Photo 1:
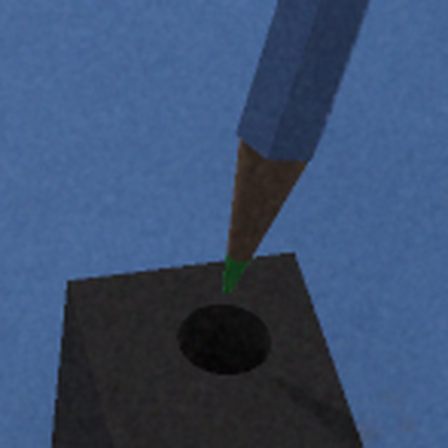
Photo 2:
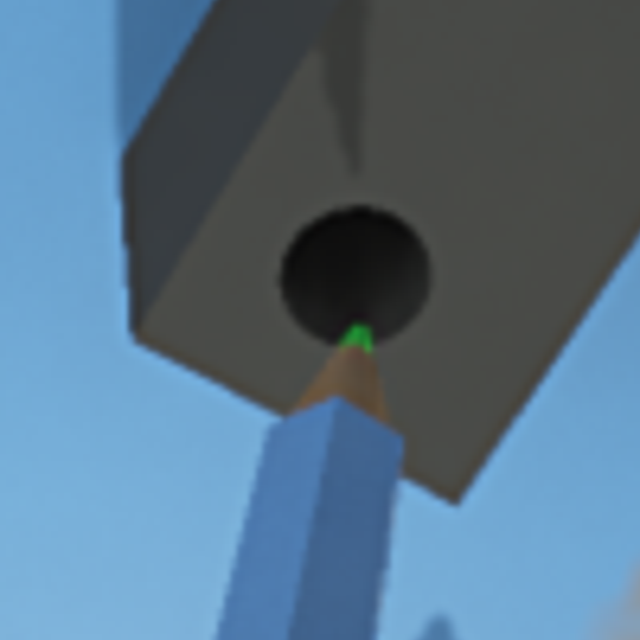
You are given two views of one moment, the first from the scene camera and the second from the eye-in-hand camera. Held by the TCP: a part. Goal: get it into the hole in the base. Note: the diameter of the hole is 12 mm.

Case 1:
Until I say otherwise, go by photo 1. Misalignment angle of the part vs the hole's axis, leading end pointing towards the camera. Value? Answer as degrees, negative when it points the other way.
8
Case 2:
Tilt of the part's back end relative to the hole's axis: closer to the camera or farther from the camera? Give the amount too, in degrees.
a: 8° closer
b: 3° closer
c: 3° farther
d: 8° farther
d
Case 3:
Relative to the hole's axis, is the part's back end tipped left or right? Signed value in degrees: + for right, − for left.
6
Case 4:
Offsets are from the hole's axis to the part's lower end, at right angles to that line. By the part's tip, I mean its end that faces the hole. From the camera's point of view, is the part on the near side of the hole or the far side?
The far side.
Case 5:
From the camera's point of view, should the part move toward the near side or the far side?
Toward the near side.
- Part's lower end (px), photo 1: (227,290)
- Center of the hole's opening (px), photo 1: (224,339)
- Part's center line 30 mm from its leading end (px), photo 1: (294,89)
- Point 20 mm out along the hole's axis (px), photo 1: (246,227)
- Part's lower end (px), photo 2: (360,332)
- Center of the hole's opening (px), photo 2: (355,277)
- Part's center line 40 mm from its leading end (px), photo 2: (311,577)
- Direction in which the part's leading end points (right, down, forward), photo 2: [0.11, -0.41, 0.90]
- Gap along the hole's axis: 7.6 mm
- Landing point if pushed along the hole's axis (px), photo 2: (350,293)
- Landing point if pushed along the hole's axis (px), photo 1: (219,331)
